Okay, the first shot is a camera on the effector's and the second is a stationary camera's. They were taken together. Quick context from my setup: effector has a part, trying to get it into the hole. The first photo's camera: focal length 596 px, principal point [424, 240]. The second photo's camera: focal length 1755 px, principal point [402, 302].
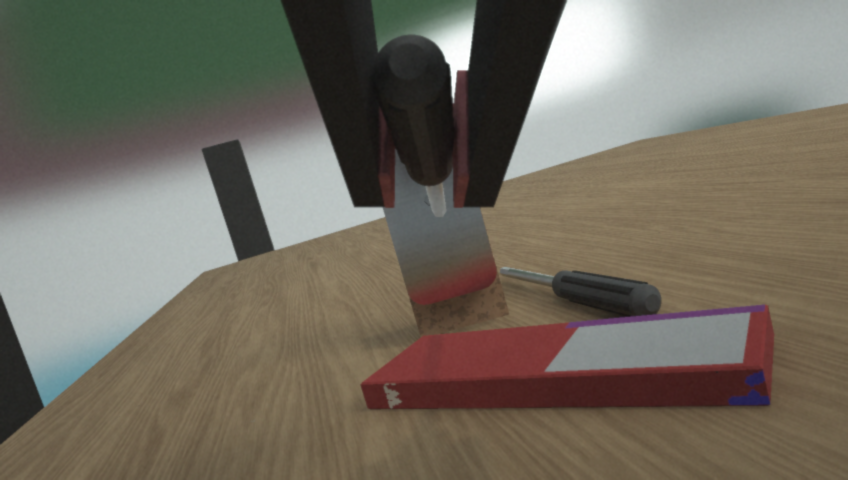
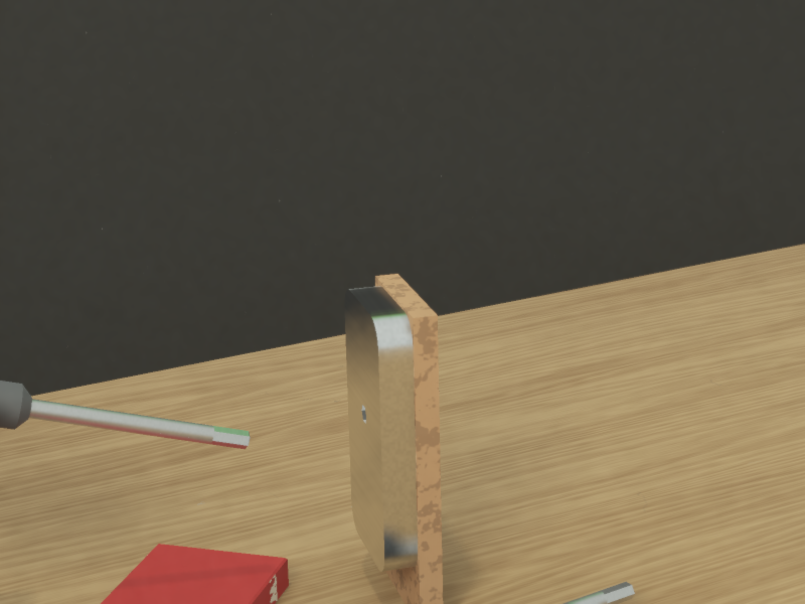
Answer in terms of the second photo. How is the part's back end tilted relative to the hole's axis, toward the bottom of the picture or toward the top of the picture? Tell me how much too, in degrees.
up, 15 degrees
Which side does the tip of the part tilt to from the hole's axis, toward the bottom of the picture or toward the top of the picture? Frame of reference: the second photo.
down
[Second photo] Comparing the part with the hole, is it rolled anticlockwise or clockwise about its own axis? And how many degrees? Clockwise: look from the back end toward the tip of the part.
clockwise, 16 degrees
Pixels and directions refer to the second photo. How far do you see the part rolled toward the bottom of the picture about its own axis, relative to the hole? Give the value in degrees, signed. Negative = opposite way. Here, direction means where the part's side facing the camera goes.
16
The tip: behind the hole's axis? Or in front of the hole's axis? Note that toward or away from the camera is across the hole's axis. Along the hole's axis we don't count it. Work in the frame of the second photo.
in front
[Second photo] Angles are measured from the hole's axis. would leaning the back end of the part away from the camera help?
yes
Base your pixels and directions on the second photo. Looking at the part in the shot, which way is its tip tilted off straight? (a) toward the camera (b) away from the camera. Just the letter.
b
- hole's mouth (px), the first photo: [430, 199]
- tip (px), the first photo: [439, 211]
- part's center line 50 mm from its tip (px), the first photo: [431, 174]
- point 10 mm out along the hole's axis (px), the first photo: [430, 201]
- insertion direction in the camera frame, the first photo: [0.00, -0.13, 0.99]
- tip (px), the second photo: [247, 440]
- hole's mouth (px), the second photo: [364, 413]
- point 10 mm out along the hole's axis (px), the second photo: [328, 418]
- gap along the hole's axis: 32.7 mm
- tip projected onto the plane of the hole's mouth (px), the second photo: [366, 425]
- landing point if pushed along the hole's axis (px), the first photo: [437, 204]
